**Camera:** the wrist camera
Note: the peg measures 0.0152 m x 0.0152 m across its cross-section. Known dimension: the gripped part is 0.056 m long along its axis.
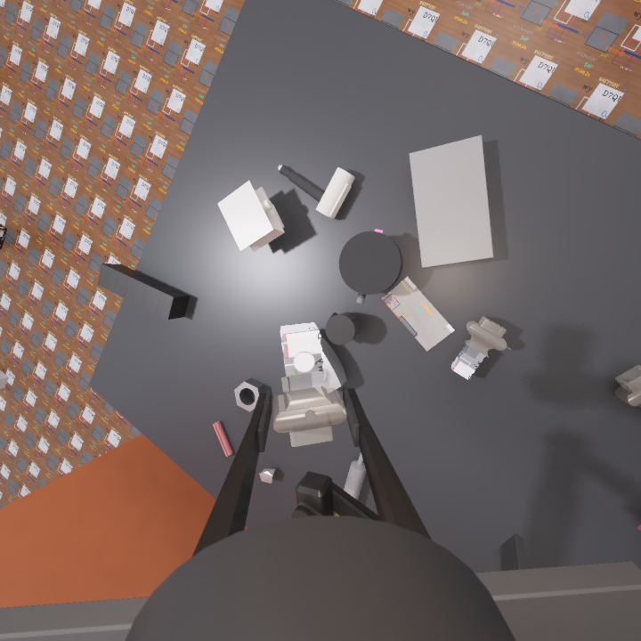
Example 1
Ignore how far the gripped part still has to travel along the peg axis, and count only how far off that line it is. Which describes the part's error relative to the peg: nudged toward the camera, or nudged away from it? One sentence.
It's nudged away from the camera.

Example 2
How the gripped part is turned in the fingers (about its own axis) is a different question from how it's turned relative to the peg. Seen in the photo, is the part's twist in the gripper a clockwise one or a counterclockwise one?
It's a counterclockwise twist.

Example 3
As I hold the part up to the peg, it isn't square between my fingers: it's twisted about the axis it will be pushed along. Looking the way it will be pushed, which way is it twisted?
Counterclockwise

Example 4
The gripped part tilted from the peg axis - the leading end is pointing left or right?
right

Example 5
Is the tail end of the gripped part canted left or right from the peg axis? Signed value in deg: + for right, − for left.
-2

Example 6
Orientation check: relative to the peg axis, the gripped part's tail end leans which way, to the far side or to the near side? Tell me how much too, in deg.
far side, 1°

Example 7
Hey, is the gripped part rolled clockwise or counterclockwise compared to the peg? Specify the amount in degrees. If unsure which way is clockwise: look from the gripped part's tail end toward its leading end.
counterclockwise, 32°

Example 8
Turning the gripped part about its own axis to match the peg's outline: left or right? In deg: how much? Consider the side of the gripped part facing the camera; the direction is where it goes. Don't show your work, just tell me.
left, 32°

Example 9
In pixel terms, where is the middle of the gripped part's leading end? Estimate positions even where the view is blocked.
(310, 432)

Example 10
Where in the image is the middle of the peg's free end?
(313, 480)

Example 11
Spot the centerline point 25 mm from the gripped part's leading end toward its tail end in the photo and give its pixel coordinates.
(305, 388)

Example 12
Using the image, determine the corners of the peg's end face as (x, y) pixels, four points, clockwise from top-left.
(308, 471), (328, 475), (319, 490), (298, 485)

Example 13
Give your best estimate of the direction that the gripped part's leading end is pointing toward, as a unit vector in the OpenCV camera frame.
[0.09, 0.97, 0.24]

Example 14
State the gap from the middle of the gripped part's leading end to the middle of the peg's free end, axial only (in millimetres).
20 mm

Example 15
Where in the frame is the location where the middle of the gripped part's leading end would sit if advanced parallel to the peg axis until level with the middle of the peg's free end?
(312, 466)
